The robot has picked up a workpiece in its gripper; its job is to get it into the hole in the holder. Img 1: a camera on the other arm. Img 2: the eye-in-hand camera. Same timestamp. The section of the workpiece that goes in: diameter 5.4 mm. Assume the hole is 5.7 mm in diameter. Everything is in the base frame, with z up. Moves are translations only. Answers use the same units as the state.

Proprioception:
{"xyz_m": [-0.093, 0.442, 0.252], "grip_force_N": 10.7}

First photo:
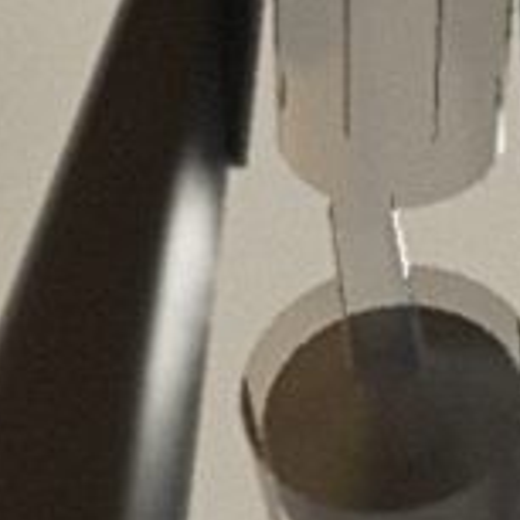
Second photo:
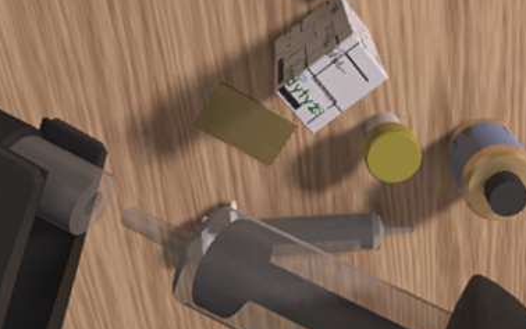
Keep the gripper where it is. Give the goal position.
[-0.093, 0.442, 0.252]
